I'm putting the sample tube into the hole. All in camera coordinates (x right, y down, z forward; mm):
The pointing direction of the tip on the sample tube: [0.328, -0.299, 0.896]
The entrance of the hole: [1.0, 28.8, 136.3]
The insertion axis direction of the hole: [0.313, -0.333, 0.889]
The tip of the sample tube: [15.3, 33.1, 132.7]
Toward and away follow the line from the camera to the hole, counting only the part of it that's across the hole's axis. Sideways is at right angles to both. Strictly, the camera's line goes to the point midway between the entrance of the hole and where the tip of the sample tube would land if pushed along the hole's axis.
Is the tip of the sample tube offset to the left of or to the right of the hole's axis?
Right
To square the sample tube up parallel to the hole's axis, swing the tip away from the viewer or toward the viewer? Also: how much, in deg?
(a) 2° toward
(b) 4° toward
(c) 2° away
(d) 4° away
a
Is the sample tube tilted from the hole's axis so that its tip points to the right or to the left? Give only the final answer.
Right
